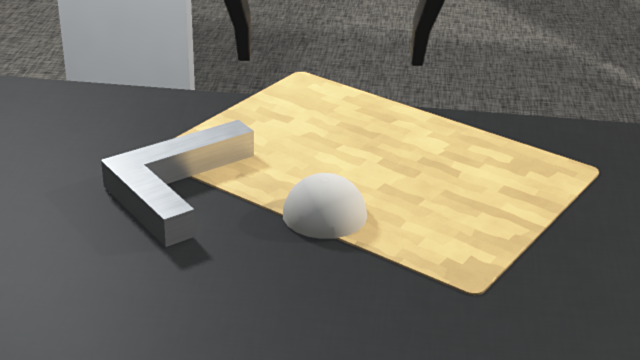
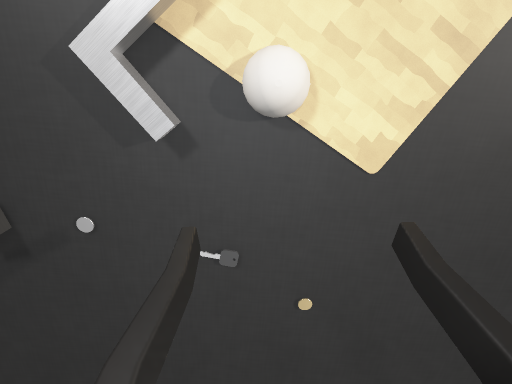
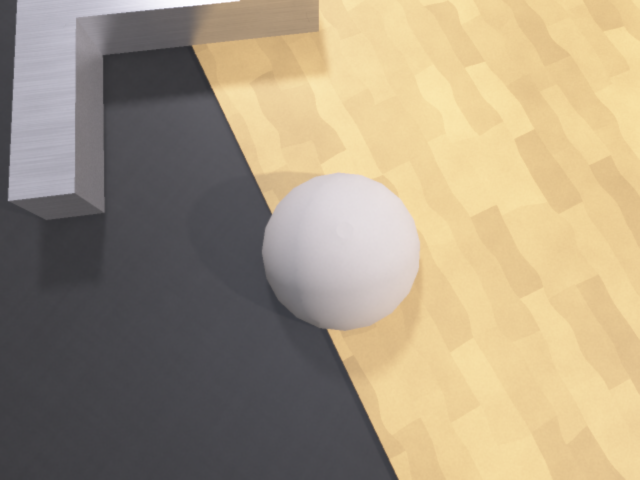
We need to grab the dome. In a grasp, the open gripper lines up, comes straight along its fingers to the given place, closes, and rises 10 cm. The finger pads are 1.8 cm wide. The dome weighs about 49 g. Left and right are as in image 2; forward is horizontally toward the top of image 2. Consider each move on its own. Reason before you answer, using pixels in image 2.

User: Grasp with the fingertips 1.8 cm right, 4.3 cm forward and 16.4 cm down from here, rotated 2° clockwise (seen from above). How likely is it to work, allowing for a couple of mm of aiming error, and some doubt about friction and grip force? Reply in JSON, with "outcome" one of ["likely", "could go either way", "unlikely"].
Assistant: Open fingertips: (243, 117) and (346, 117)
Their height above the table: 1.0 cm
Way in: clear.
The fingers overlap it by 0.9 cm from their tips.
They only catch its edge, so the first finger pushes it aside.
Answer: {"outcome": "unlikely"}

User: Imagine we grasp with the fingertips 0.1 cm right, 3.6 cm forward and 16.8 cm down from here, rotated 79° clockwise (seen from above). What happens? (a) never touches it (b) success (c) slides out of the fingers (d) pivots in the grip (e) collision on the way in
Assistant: Open fingertips: (267, 70) and (286, 170)
Their height above the table: 0.6 cm
Way in: a finger hits the dome at (263, 70).
Answer: e

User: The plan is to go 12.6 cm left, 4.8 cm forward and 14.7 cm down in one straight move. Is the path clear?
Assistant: Path of the gripper's tip: (296, 236) to (146, 114)
Height above the table: 17.4 cm to 2.7 cm
Nothing is in the way.
Answer: Yes
